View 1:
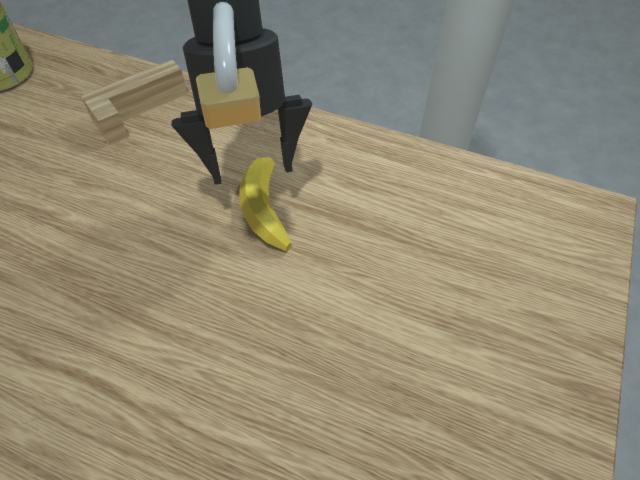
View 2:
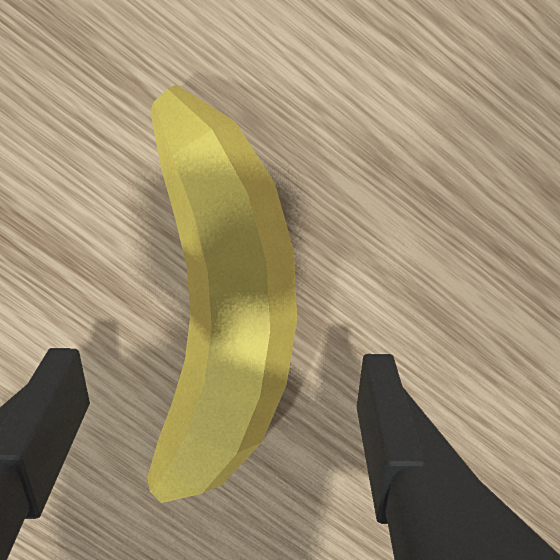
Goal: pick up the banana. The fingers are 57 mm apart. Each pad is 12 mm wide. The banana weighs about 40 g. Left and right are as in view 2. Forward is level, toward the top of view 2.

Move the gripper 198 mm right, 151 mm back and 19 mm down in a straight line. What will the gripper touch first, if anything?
The L-shaped block
